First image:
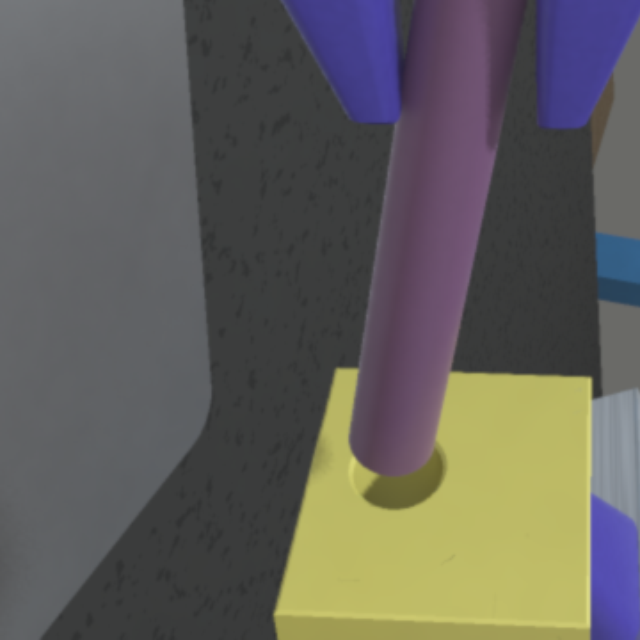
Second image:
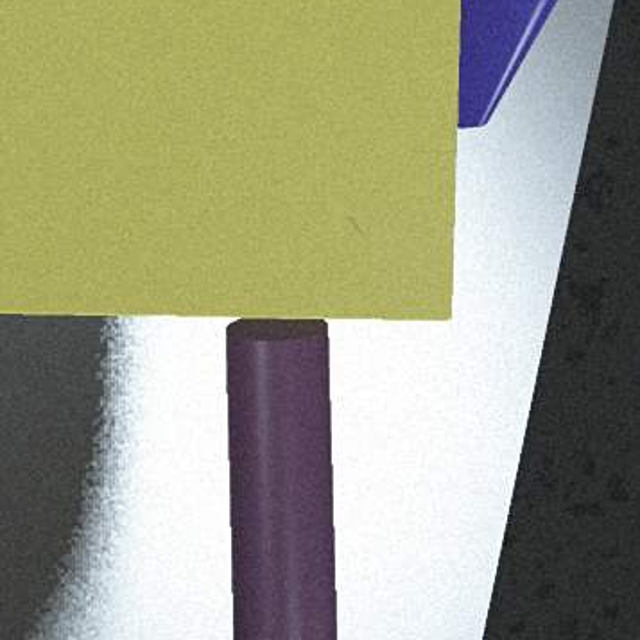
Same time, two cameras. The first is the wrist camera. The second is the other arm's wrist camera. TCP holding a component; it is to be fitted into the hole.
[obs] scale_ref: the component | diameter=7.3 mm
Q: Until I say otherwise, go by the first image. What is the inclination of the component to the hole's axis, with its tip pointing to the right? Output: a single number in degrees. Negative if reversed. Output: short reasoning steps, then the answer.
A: Tip at (391, 438)
30 mm back along its center line: (440, 167)
If it were straight, that would be at (368, 149)
The difference has a component of 70.1 px to the right
At about 14.09 px/mm, that's 70.1 / 14.09 = 5.0 mm
Its tail end leans asin(5.0 / 30) = 10° that way, so its tip points to the left
Answer: -10

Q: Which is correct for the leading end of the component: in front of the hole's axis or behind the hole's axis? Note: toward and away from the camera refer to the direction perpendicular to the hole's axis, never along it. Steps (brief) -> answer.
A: The first image: tip at (391, 438), hole at (398, 467)
The second image: tip at (276, 326), hole at (223, 210)
Let g be the gap along the axis, d the offset away from the first image's camera, and s the offset to the right in the first image
s ≈ -0.3 mm
In the first image it looks 2.4 mm out along the axis: 0.64 g + 0.77 d = 2.4
In the second image it looks 8.1 mm out along the axis: 0.94 g - 0.11 d + 0.32 s = 8.1
Solving: g = 8.3 mm, d = -3.8 mm
Answer: In front

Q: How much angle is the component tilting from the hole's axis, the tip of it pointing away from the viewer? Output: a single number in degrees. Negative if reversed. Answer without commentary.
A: 4
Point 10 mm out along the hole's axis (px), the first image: (391, 389)
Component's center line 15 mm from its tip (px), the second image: (282, 542)
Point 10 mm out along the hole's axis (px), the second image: (224, 345)
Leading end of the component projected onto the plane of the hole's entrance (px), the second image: (276, 213)
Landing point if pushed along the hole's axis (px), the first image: (397, 503)

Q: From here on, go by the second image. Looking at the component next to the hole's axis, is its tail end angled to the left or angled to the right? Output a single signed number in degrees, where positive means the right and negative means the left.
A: 1
